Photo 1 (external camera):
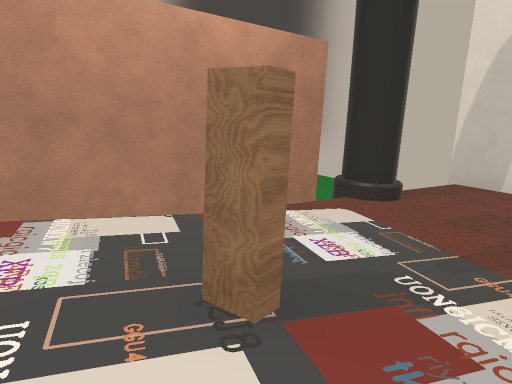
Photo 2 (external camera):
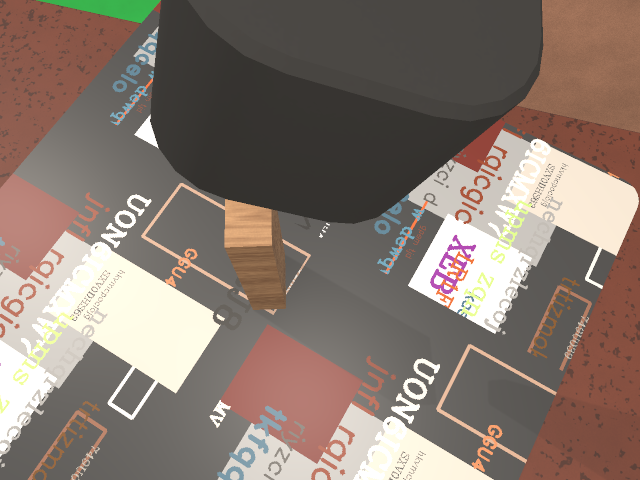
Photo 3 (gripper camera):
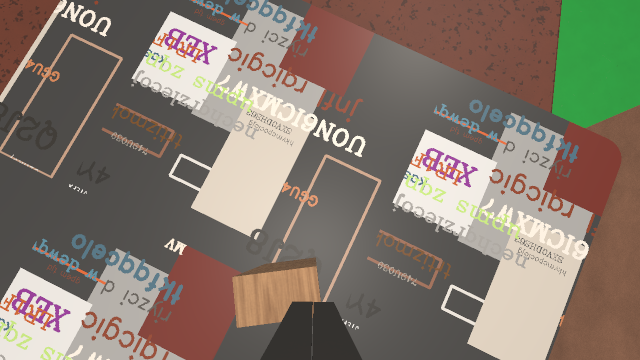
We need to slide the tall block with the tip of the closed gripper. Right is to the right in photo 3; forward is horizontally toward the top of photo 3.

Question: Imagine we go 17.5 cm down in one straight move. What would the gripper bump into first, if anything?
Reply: The tall block
